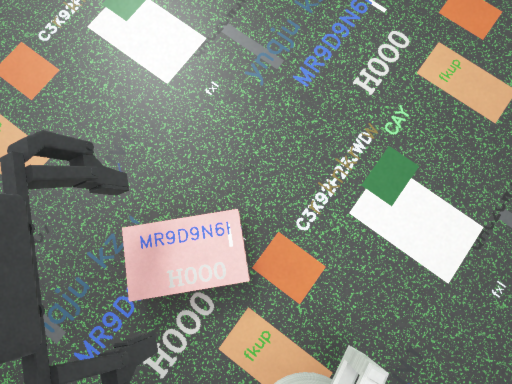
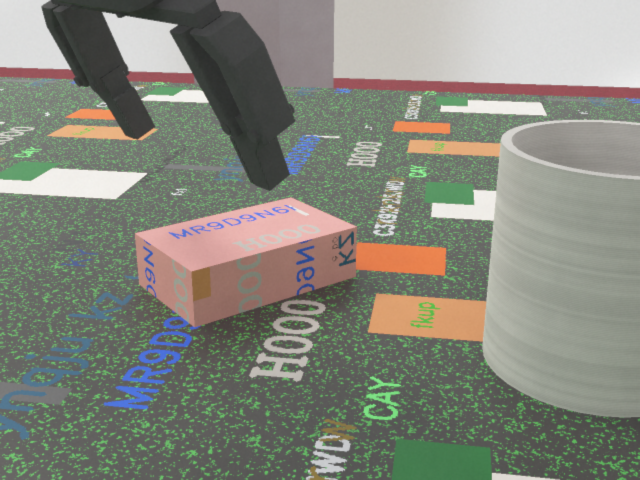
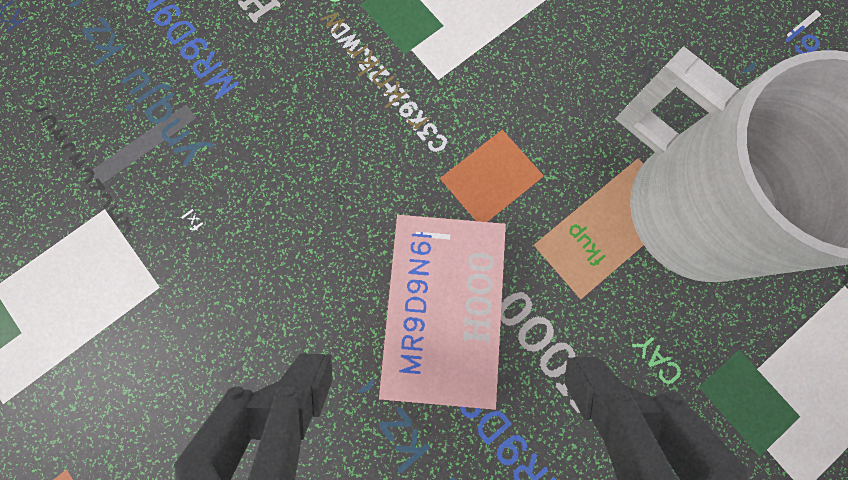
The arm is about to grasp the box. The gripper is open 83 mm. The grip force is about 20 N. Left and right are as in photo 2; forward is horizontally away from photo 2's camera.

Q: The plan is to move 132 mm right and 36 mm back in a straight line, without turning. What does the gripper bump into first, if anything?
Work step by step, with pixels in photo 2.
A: Path of the gripper's tip: (198, 152) to (547, 180)
Height above the table: 63 mm to 63 mm
After 76 mm, a finger hits the mug at (503, 192).
Answer: The mug
